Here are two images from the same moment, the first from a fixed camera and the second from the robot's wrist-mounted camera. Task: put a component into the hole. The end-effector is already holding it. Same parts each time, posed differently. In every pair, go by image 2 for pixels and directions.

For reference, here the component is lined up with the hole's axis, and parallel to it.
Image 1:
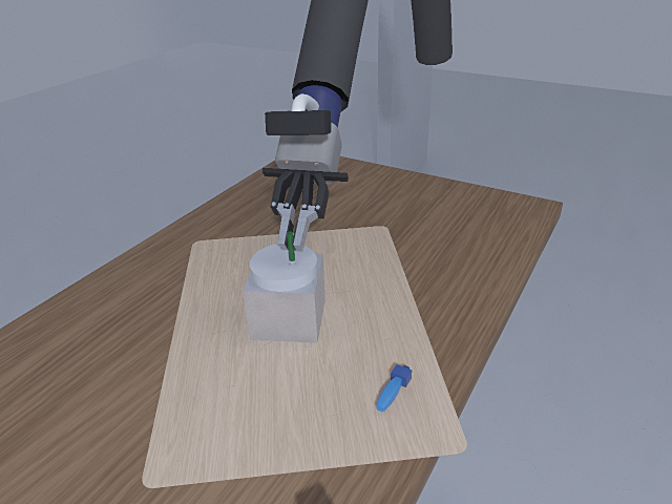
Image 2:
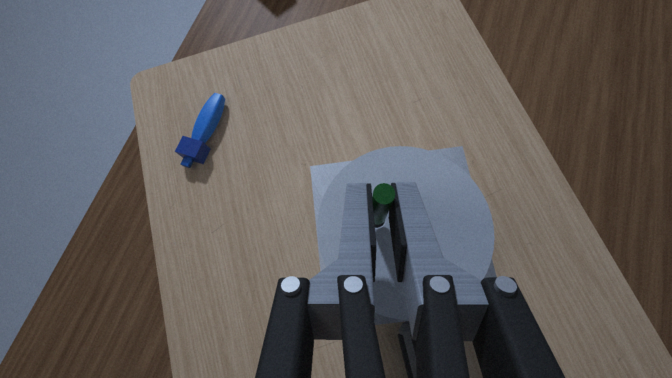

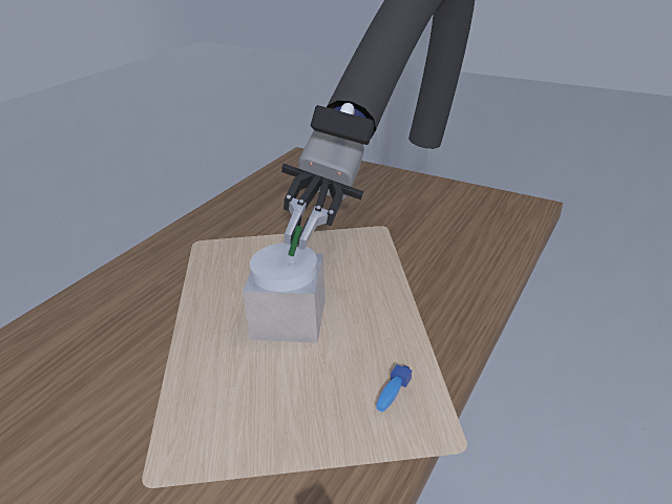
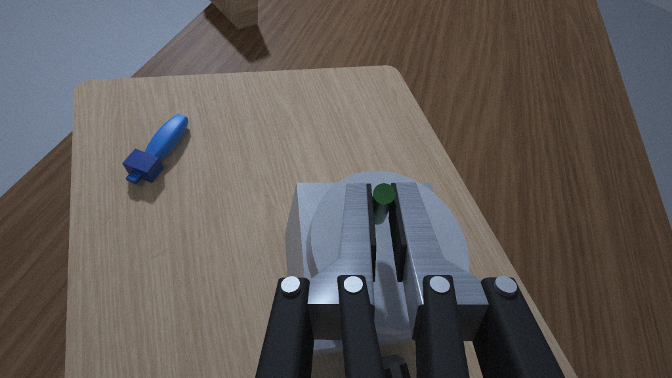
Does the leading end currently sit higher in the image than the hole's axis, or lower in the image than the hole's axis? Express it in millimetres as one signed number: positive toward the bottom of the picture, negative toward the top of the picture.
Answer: -2

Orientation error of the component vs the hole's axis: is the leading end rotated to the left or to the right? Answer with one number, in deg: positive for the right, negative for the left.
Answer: 16

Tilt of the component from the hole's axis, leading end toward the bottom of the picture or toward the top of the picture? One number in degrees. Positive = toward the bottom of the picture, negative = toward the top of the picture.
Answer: -13
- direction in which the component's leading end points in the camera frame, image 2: [0.06, 0.30, 0.95]

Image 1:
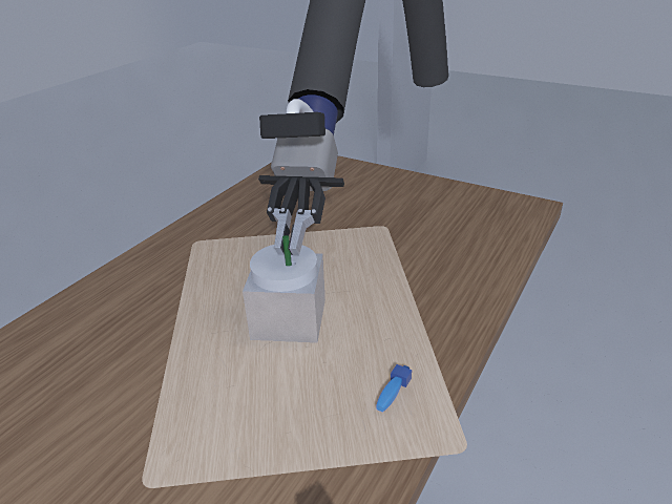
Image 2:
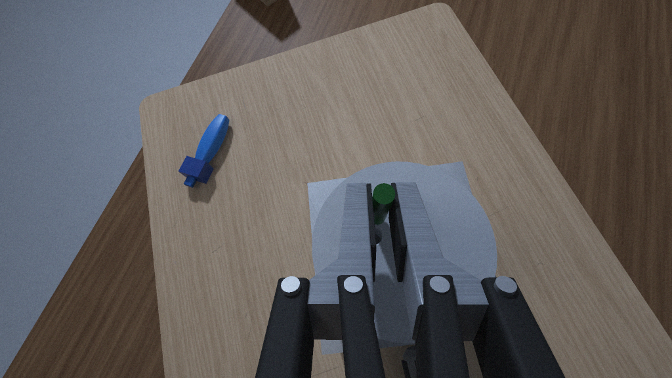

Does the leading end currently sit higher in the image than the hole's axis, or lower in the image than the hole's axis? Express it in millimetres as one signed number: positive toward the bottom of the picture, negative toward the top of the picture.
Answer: -7

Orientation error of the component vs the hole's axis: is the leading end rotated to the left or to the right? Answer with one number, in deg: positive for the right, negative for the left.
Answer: -2

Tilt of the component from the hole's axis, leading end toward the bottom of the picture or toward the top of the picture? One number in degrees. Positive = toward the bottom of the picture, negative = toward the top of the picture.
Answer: -4
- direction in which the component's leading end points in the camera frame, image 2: [0.06, 0.30, 0.95]

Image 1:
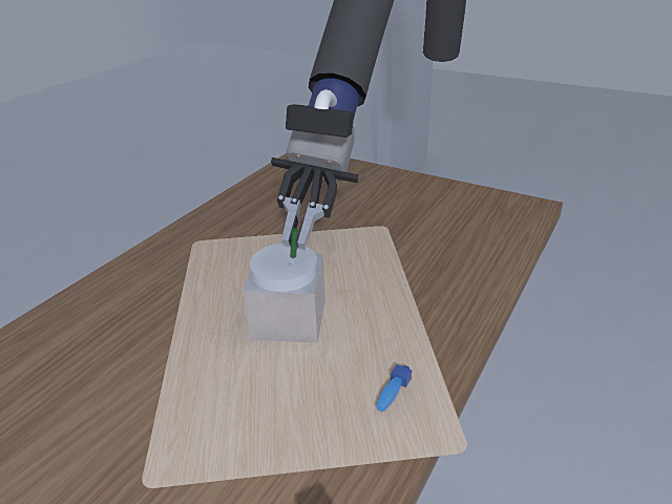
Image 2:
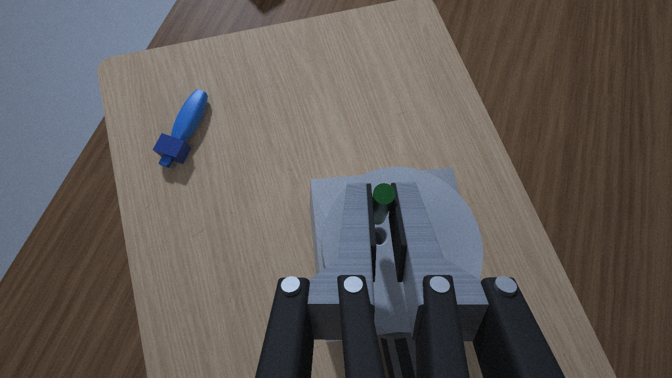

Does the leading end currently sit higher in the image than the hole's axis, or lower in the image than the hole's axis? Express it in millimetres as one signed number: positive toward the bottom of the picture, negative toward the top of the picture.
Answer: -6

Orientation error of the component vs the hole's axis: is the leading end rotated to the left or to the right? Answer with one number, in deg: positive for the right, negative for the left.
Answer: 9

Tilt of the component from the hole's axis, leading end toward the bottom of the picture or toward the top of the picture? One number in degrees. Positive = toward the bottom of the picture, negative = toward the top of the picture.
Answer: 2
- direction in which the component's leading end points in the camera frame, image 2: [0.06, 0.30, 0.95]

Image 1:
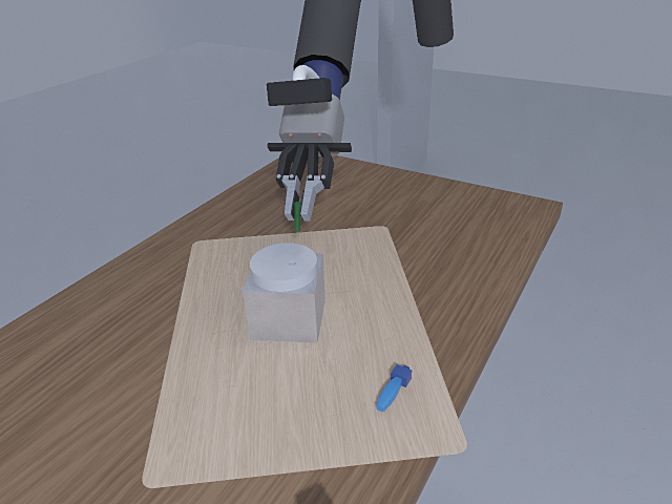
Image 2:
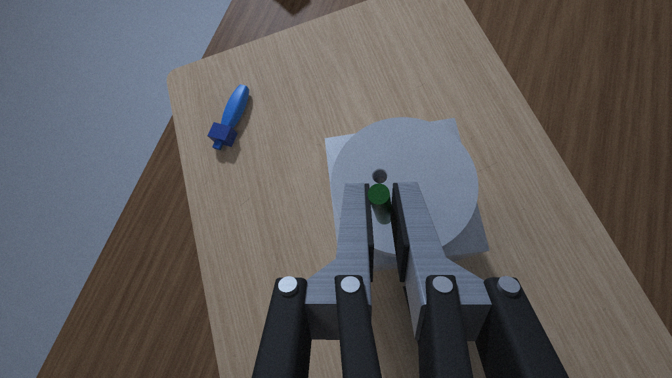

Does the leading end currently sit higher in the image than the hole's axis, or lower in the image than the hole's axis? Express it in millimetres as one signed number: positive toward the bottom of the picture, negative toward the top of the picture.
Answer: 27

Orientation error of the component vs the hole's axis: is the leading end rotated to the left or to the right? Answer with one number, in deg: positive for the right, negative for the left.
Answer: 5

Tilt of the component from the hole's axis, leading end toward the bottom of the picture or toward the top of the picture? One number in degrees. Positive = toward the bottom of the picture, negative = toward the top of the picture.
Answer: 0
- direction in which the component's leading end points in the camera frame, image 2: [0.20, 0.29, 0.94]
